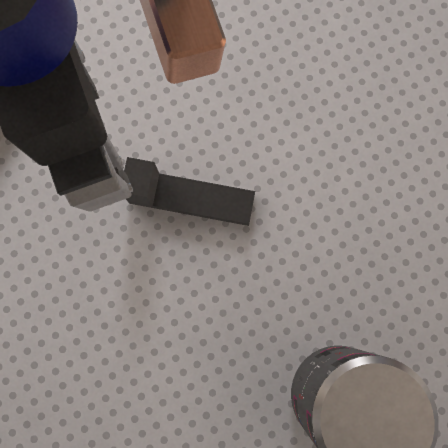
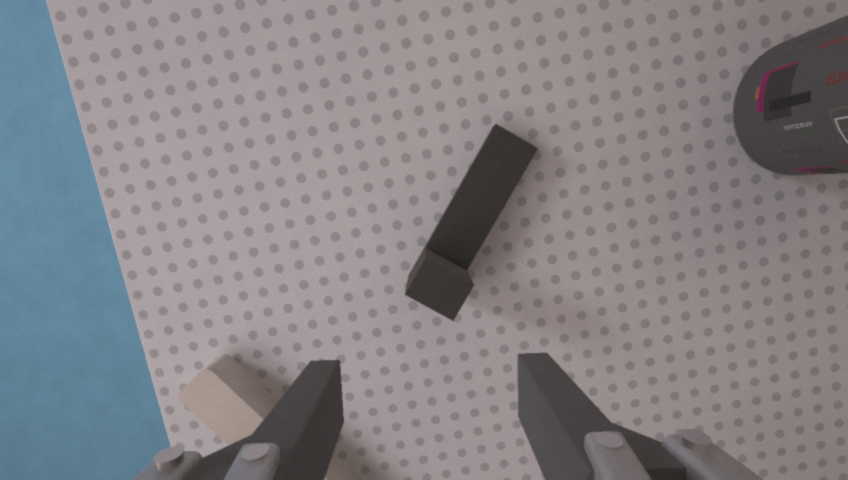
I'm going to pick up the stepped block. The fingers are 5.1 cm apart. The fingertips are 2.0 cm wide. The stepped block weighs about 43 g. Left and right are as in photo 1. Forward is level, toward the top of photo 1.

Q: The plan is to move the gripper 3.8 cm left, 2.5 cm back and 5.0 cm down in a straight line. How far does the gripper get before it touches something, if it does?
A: All the way
